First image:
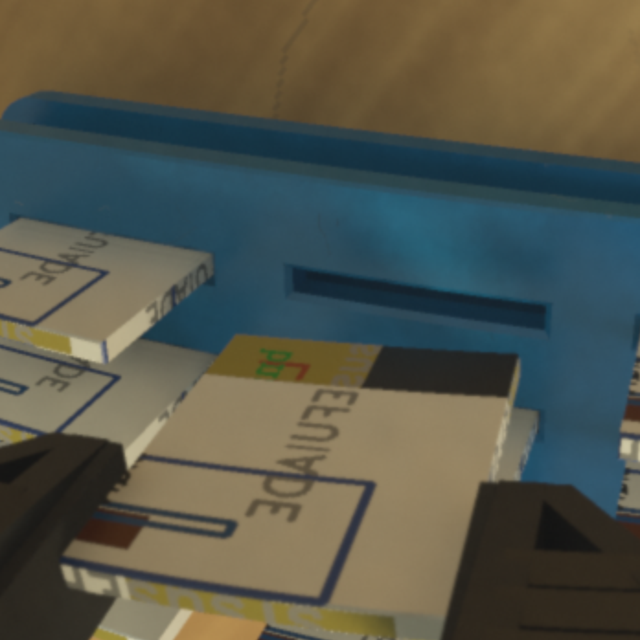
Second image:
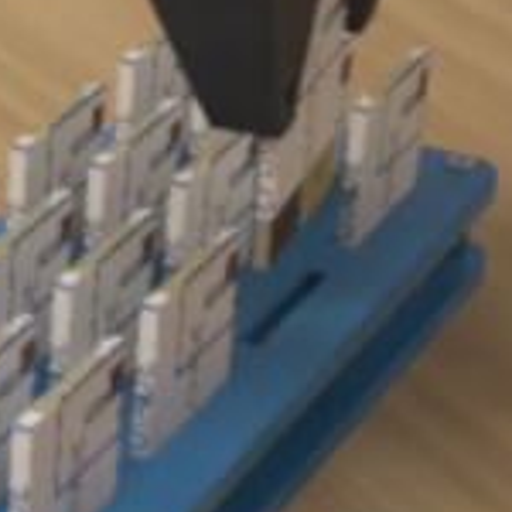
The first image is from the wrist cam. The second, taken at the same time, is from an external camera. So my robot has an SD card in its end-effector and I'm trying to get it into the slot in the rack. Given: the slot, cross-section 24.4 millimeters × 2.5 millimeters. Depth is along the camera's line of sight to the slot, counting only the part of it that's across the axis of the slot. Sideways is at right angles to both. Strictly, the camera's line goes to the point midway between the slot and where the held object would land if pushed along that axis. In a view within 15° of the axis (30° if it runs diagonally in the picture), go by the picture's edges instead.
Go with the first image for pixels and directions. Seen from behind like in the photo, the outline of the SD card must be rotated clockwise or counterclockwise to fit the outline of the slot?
clockwise
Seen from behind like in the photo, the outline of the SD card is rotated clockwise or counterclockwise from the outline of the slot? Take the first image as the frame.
counterclockwise
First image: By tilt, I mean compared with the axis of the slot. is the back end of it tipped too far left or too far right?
right
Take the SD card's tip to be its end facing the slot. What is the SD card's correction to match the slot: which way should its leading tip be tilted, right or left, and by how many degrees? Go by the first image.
Right, 4.1 degrees
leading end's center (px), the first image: (374, 355)
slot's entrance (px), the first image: (412, 301)
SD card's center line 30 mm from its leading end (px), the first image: (255, 586)
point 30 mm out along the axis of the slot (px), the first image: (284, 481)
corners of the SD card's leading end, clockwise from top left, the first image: (237, 333), (519, 352), (519, 375), (239, 355)
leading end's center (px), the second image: (292, 225)
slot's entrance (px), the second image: (284, 303)
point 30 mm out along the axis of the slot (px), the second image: (307, 84)
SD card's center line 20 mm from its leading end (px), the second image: (303, 82)
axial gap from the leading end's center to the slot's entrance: 10.9 mm
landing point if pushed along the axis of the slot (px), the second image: (284, 303)
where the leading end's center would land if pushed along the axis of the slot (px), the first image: (412, 301)
